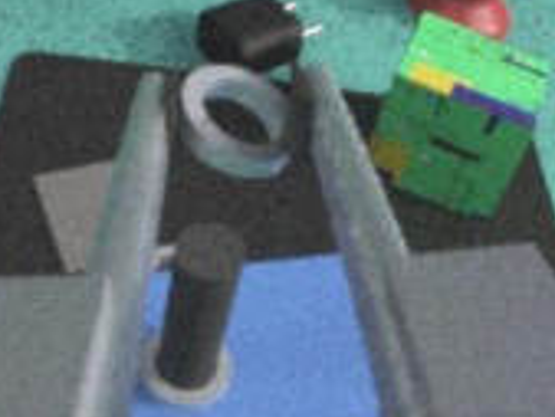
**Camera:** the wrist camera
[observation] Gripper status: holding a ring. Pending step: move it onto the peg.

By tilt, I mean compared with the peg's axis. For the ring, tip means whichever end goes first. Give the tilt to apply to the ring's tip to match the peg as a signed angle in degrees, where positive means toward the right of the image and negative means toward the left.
+15°
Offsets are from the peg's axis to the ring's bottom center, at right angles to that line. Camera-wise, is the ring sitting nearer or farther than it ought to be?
farther
